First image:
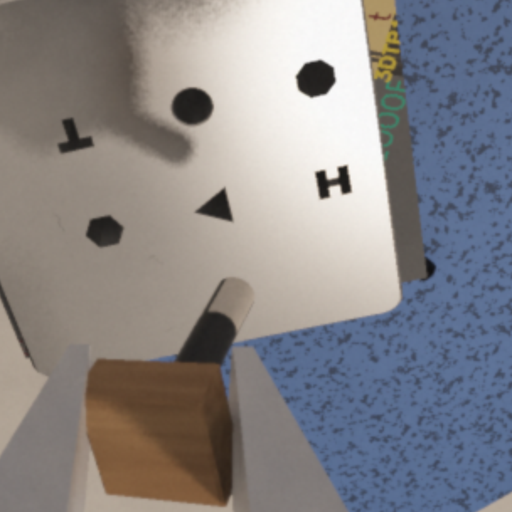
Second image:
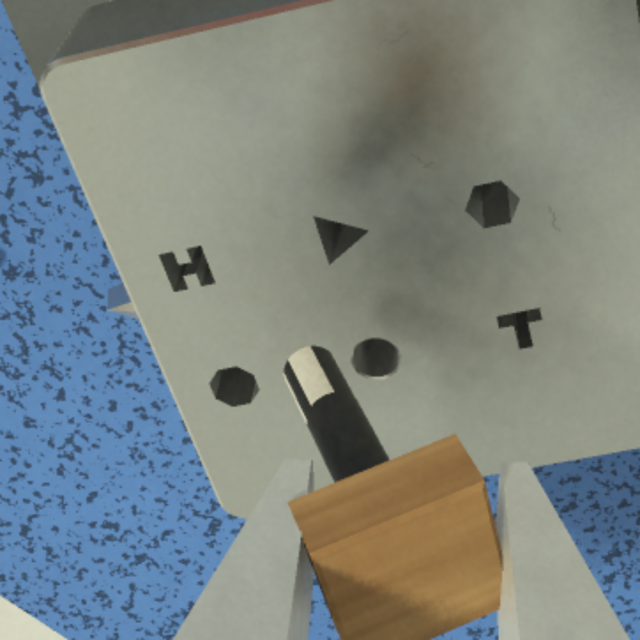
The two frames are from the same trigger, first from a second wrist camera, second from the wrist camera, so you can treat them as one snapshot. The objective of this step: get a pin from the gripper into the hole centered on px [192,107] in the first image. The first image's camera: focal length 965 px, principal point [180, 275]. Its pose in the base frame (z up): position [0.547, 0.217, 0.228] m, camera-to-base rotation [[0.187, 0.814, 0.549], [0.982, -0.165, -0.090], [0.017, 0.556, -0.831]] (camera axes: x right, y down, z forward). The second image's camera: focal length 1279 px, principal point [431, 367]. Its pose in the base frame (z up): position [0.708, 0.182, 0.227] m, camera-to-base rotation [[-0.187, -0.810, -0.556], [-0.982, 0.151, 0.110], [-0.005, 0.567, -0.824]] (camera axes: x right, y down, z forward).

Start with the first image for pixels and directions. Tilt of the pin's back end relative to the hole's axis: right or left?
Left
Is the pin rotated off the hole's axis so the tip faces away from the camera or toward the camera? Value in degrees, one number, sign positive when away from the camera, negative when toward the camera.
2
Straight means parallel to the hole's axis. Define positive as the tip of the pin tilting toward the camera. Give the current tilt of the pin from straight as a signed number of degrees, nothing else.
-2
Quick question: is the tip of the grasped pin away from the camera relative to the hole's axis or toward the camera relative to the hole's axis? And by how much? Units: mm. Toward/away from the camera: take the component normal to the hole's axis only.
Away, 18 mm
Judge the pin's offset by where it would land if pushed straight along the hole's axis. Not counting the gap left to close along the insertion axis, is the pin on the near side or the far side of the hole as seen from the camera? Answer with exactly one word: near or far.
far
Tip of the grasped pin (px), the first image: [235, 293]
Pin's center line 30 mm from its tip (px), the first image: [166, 420]
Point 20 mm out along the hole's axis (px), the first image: [196, 162]
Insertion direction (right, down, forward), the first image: [-0.02, -0.56, 0.83]
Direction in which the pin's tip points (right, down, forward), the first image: [0.34, -0.52, 0.78]
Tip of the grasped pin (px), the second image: [309, 368]
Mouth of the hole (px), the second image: [376, 359]
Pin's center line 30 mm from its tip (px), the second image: [396, 539]
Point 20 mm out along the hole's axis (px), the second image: [369, 448]
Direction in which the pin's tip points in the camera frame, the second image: [-0.35, -0.53, 0.77]
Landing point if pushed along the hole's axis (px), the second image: [327, 245]
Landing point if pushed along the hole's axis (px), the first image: [225, 201]
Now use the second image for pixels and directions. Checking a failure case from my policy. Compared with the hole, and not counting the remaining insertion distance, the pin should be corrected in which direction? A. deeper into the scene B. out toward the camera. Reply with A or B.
A
